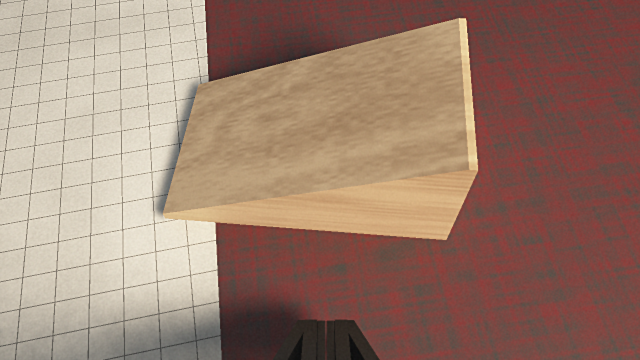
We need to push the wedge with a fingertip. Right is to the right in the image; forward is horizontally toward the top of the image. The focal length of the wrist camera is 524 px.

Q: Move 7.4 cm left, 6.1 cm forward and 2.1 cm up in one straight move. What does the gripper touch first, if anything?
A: Nothing

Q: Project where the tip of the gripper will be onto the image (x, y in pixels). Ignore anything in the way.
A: (54, 95)

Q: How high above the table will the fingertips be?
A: 3.0 cm
